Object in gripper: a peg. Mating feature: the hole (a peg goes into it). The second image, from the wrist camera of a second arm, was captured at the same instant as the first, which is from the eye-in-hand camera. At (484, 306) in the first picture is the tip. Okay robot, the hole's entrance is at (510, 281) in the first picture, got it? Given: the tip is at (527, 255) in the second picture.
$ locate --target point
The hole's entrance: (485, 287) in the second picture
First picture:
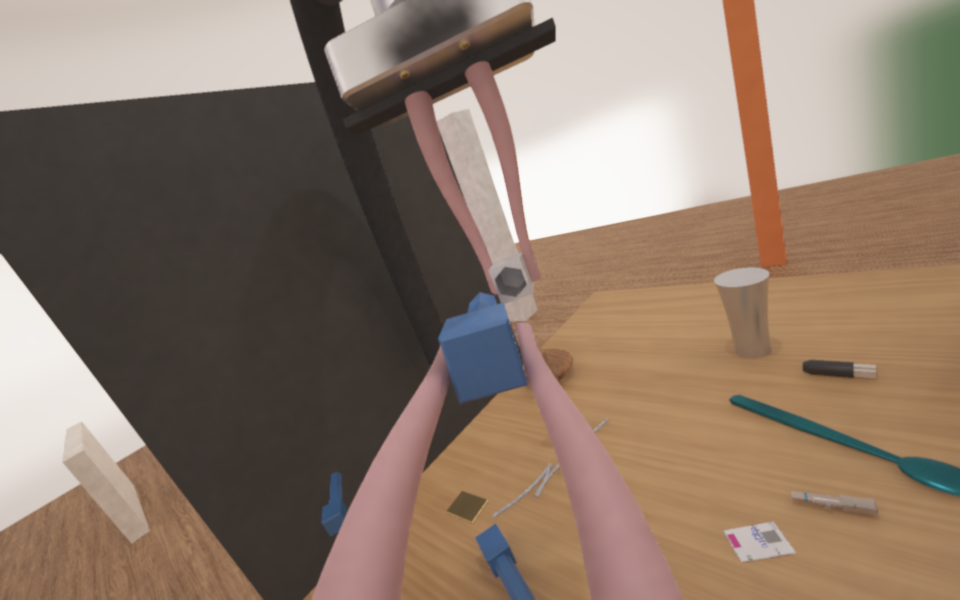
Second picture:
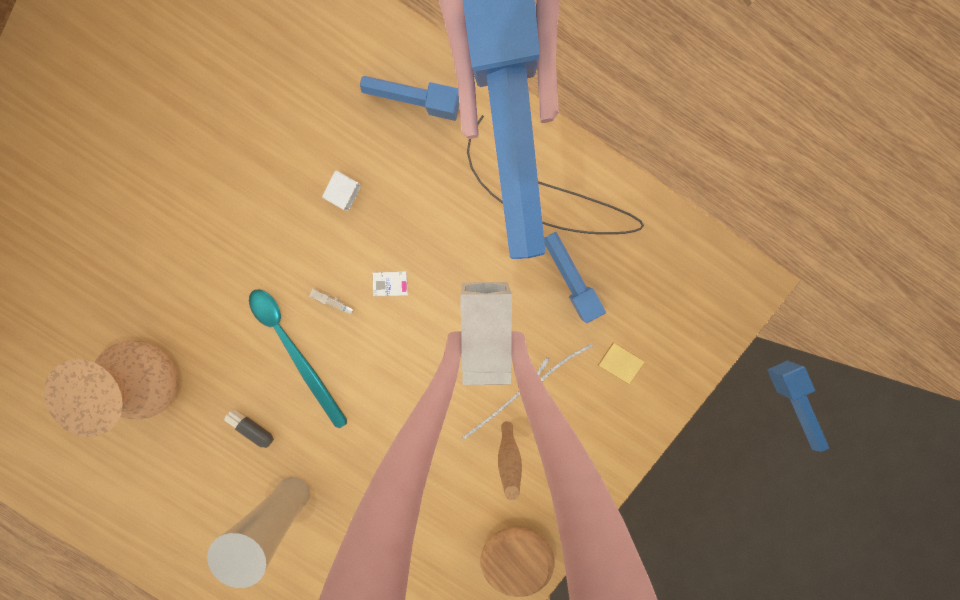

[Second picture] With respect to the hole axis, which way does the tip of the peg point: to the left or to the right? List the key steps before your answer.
Tip at (527, 255)
50 mm back along its center line: (510, 110)
If it were straight, that would be at (530, 108)
The difference has a component of 20.1 px to the left
At about 2.96 px/mm, that's 20.1 / 2.96 = 6.8 mm
Its back end leans asin(6.8 / 50) = 8° that way, so its tip points to the right
Answer: right
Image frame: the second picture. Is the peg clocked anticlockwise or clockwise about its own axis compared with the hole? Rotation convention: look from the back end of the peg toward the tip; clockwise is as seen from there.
clockwise
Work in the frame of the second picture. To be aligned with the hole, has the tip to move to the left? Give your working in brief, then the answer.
Tip at (527, 255), hole at (485, 287)
Gap along the axis ≈ 10.8 mm
Pushed straight in, it lands at (526, 284)
Its miss has a component of 41.2 px to the right
Scale that way ≈ 2.69 px/mm
Offset = 41.2 / 2.69 = 15.3 mm
Answer: yes
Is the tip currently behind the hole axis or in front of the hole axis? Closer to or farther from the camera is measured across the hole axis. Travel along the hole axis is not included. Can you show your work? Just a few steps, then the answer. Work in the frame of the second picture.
Tip at (527, 255), hole at (485, 287)
Gap along the axis ≈ 10.8 mm
Pushed straight in, it lands at (526, 284)
Its miss has a component of 3.9 px away from the viewer
Scale that way ≈ 0.59 px/mm
Offset = 3.9 / 0.59 = 6.6 mm
Answer: behind
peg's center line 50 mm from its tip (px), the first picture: (483, 330)
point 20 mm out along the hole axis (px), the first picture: (507, 289)
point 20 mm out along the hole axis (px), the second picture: (485, 232)
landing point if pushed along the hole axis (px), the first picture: (486, 301)
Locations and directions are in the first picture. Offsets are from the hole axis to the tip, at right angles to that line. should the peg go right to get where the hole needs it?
yes
